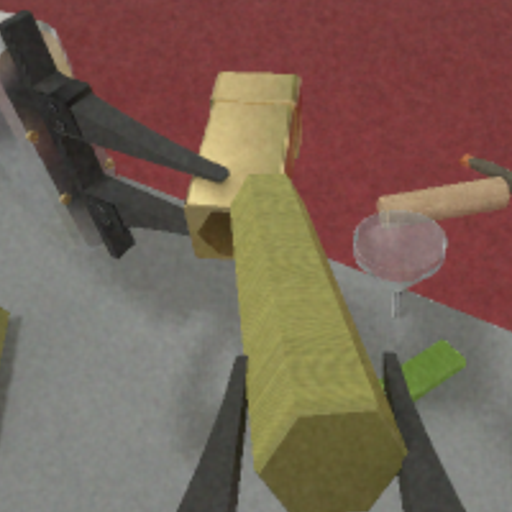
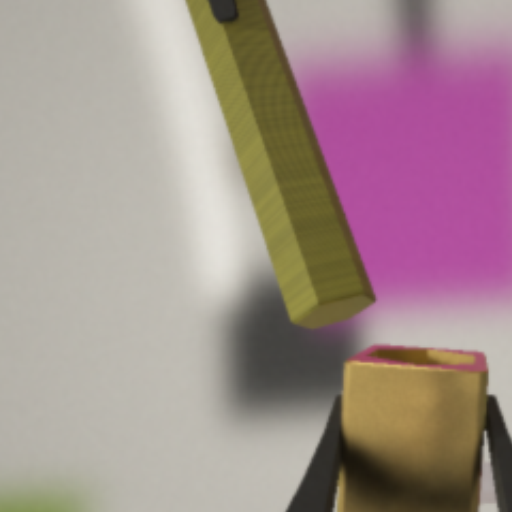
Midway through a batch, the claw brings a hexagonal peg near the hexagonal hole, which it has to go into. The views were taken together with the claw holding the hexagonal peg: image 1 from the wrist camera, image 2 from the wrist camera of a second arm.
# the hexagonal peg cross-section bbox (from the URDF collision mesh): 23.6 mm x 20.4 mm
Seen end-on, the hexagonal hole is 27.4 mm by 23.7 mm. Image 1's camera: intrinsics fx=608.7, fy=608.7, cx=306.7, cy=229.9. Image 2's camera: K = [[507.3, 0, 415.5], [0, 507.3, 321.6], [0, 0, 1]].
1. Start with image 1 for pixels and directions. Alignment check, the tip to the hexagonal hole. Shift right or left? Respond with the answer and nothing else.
Left
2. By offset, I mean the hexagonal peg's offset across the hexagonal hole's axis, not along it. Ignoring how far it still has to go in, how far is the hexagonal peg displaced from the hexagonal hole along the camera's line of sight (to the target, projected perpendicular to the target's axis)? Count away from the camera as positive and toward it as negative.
-27 mm
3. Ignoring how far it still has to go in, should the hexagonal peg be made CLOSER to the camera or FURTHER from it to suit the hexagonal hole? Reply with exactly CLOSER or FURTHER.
FURTHER
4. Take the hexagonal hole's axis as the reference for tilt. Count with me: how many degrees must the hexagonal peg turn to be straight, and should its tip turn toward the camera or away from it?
27.9 degrees, toward the camera.
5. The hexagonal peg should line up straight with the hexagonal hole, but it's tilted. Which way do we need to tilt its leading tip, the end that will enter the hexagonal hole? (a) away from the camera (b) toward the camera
b
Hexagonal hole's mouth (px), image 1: (234, 235)
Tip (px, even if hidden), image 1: (267, 204)
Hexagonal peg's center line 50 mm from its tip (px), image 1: (285, 273)
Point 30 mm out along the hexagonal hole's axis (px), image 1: (220, 304)
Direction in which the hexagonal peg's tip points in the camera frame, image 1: [-0.15, -0.38, 0.91]
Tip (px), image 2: (336, 312)
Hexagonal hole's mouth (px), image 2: (422, 355)
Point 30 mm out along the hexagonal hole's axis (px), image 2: (430, 224)
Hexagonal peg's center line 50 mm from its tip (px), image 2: (279, 151)
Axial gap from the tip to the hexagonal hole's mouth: 8 mm
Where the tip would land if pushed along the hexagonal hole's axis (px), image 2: (334, 341)
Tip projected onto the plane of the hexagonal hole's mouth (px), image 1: (269, 187)
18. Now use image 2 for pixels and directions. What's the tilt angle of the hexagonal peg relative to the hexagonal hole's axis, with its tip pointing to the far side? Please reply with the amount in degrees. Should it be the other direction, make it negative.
-18.3
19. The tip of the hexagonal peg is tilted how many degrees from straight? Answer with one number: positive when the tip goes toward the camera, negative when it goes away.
+18.3°
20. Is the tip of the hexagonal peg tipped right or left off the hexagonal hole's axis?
Right
